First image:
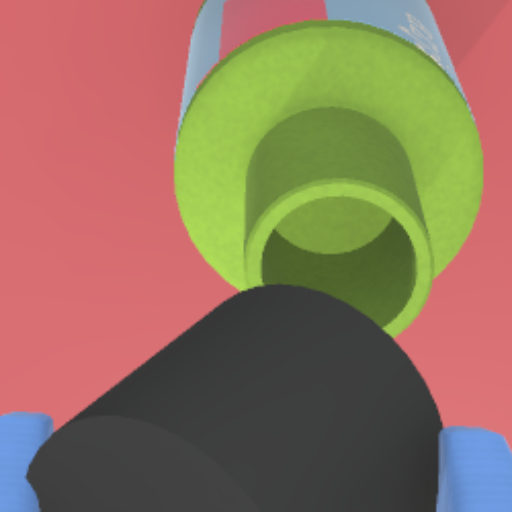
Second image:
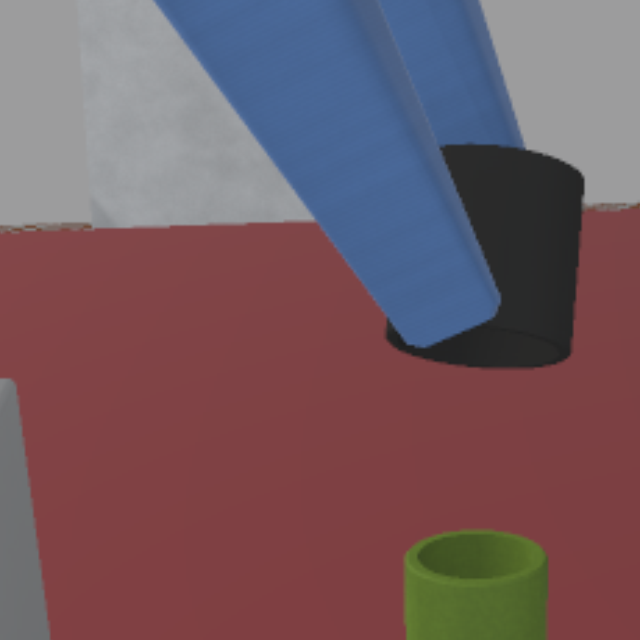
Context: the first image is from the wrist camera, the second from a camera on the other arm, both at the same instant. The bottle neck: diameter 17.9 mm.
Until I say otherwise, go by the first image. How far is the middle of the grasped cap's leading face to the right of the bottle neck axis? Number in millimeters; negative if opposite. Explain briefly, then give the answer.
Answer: Leading end at [313, 421], bottle neck at [338, 268]
Gap along the axis ≈ 26.1 mm
Pushed straight on, it lands at [304, 272]
Its miss has a component of 34.9 px to the left
Scale that way ≈ 10.64 px/mm
Offset = 34.9 / 10.64 = 3.3 mm
So: -3.3

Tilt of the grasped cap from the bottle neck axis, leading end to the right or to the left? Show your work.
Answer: Leading end at [313, 421]
10 mm back along its center line: [247, 486]
If it were straight, that would be at [318, 497]
The difference has a component of 70.4 px to the left
At about 13.91 px/mm, that's 70.4 / 13.91 = 5.1 mm
Its rear end leans asin(5.1 / 10) = 31° that way, so its leading end points to the right
So: Right
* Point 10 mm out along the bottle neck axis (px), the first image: [344, 319]
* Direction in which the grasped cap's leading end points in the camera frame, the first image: [0.55, -0.20, 0.81]
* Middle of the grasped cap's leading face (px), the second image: [478, 347]
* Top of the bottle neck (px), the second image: [476, 555]
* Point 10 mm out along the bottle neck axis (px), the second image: [476, 480]
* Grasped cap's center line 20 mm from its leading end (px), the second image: [491, 191]
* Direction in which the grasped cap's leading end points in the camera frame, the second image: [-0.08, 0.98, -0.19]
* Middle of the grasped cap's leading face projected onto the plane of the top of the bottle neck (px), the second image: [478, 545]

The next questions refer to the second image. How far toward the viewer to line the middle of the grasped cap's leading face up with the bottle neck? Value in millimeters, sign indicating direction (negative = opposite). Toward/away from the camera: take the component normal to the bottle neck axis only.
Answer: 3.3

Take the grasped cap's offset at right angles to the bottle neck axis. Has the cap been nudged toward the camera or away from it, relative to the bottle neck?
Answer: Away from it
